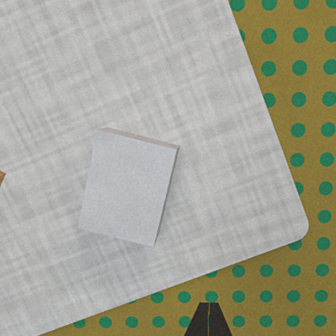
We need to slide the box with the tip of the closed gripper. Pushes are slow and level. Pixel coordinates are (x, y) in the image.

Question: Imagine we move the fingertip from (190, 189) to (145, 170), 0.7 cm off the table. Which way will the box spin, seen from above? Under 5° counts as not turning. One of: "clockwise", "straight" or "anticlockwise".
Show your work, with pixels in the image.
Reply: In the image, it goes mostly left.
The center of mass is at (130, 186).
The push's line passes above the center of mass.
Pushing left, above the center of mass, turns it counterclockwise.
Answer: anticlockwise
